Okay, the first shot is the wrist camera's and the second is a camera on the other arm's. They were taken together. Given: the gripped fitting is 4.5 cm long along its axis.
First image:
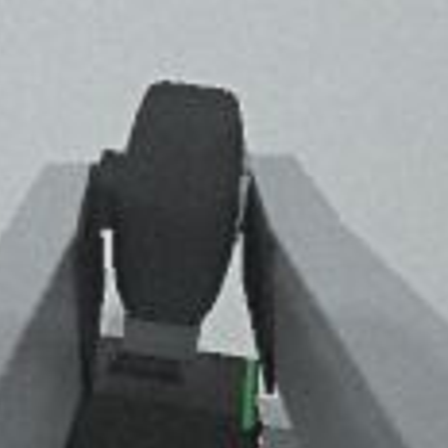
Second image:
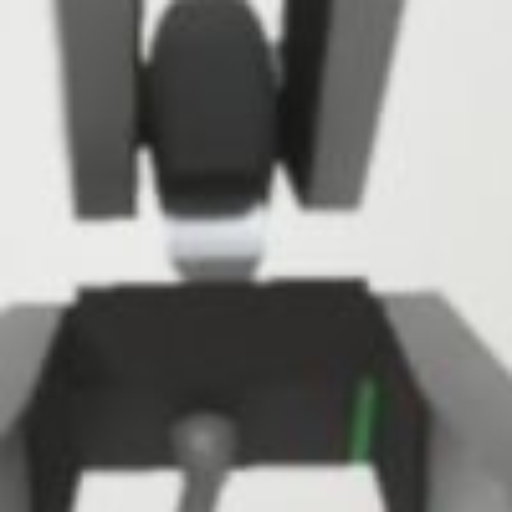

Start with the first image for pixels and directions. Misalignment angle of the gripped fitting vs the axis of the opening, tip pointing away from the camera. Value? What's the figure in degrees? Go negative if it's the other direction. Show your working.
Tip at [160, 346]
30 mm back along its center line: [179, 195]
If it were straight, that would be at [180, 192]
The difference has a component of 3.2 px towards the camera
At about 3.9 px/mm, that's 3.2 / 3.9 = 0.8 mm
Its rear end leans asin(0.8 / 30) = 2° that way, so its tip points away from the camera
=> +2
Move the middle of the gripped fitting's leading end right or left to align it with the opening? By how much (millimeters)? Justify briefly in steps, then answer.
Tip at [160, 346], opening at [146, 367]
Gap along the axis ≈ 6.5 mm
Pushed straight in, it lands at [156, 375]
Its miss has a component of 10.8 px right
Scale that way ≈ 6.11 px/mm
Offset = 10.8 / 6.11 = 1.8 mm
=> 1.8 mm left
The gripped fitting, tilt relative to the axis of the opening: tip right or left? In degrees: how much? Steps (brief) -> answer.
Tip at [160, 346]
30 mm back along its center line: [179, 195]
If it were straight, that would be at [180, 192]
The difference has a component of 0.9 px left
At about 7.07 px/mm, that's 0.9 / 7.07 = 0.1 mm
Its rear end leans asin(0.1 / 30) = 0° that way
=> 0°
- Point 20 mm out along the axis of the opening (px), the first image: [158, 273]
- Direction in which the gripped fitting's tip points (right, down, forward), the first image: [-0.07, 0.82, 0.57]
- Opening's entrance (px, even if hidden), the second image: [202, 320]
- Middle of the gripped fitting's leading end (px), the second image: [216, 270]
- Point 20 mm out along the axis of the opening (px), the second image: [200, 199]
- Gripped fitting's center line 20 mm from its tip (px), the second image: [212, 152]
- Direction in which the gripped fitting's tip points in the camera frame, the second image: [0.00, 0.79, -0.61]
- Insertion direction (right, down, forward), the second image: [0.00, 0.77, -0.64]
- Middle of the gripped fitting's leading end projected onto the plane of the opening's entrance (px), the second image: [217, 312]
